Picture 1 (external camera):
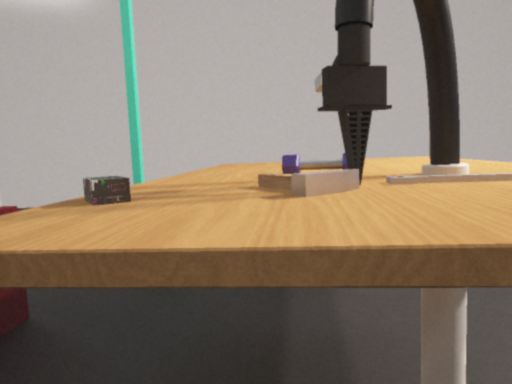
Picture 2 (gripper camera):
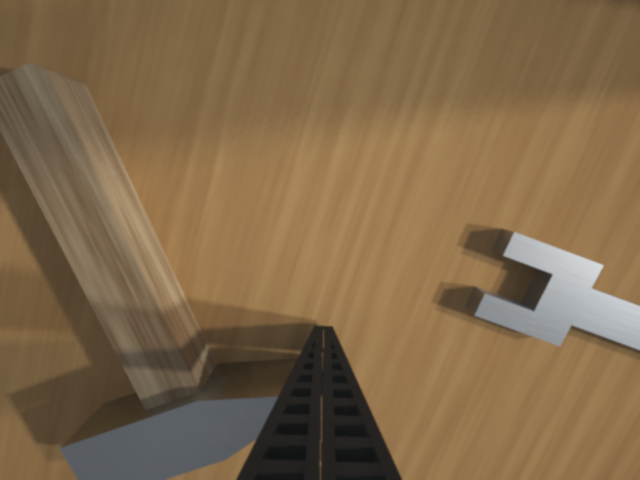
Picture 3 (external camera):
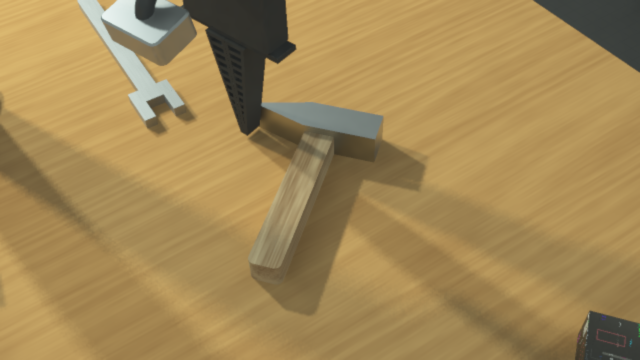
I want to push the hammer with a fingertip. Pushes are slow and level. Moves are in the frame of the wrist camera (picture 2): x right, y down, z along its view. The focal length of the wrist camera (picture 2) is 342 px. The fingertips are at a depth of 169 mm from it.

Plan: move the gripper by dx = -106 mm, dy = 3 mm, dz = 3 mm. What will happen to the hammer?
It slides, and turns counterclockwise by about 45° (seen from above).

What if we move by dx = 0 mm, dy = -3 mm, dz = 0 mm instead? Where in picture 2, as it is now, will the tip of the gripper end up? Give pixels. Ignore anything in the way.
(323, 335)

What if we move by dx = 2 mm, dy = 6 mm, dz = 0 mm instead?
(327, 355)
